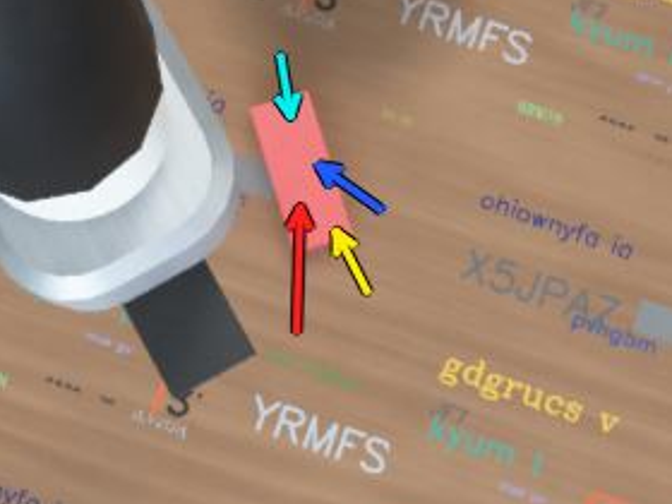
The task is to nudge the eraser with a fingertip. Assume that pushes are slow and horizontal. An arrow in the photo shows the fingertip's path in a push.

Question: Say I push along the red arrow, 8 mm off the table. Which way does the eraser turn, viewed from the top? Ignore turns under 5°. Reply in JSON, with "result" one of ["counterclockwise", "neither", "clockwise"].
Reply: {"result": "neither"}

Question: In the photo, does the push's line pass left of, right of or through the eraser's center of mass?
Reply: Through it

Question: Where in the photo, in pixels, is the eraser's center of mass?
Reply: (301, 172)

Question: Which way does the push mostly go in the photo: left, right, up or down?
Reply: up
